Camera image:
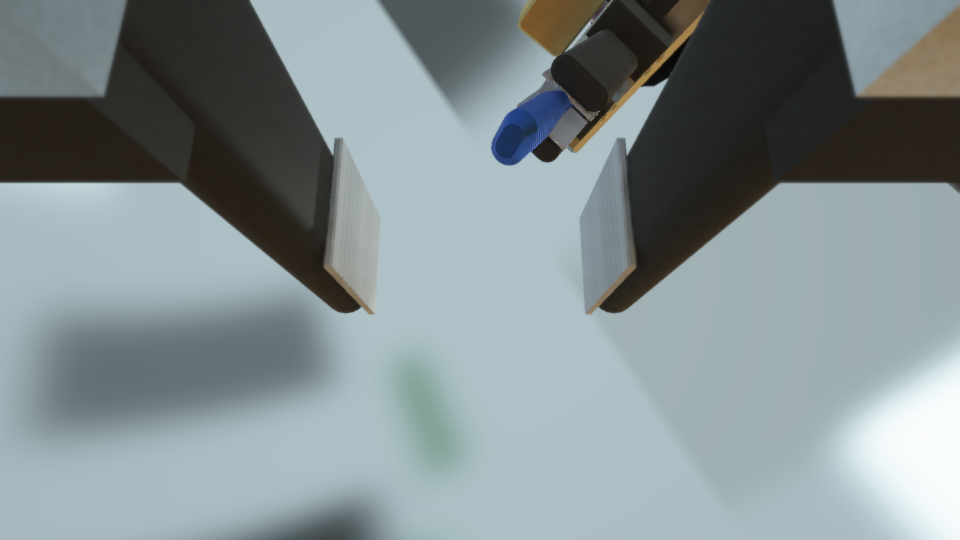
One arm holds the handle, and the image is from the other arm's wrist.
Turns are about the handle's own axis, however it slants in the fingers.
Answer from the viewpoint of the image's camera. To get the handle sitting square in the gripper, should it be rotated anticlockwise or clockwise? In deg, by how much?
10° clockwise
